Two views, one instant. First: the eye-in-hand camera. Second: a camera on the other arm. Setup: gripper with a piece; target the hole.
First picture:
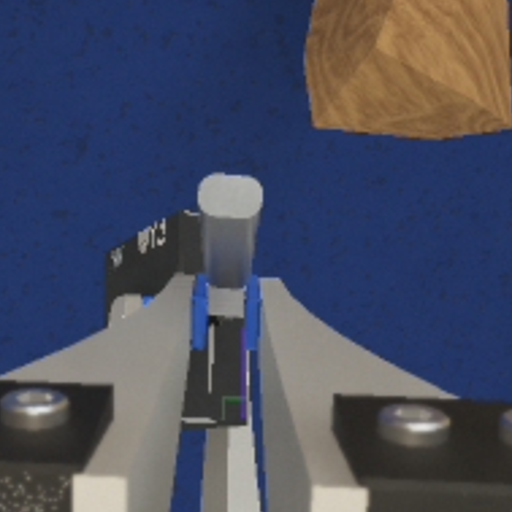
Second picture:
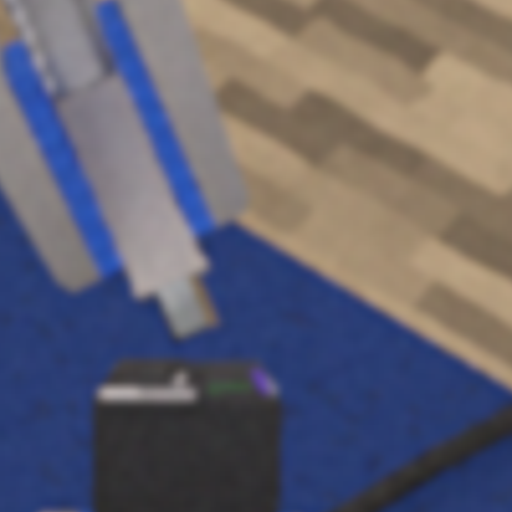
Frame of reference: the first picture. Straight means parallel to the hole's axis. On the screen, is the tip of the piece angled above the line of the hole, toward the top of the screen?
No

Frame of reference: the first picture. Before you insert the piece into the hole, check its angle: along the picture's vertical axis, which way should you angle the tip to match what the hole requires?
Up

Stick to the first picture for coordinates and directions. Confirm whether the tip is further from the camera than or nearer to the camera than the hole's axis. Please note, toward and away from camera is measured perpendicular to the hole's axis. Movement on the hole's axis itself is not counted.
further

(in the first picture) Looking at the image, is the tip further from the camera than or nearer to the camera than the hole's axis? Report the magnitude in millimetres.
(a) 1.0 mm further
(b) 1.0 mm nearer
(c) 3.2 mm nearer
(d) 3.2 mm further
a
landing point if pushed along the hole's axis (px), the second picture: (194, 373)
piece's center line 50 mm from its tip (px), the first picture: (229, 213)
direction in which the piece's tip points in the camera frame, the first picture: [0.04, 0.29, 0.96]
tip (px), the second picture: (195, 333)
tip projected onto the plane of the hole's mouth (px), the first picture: (217, 315)
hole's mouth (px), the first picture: (213, 317)
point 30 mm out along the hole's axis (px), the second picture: (191, 27)
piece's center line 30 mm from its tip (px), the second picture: (61, 24)
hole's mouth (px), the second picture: (183, 373)

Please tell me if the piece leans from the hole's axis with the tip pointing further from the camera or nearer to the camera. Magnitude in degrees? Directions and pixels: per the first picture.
further, 21°

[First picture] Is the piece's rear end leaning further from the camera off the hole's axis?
no
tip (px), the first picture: (225, 312)
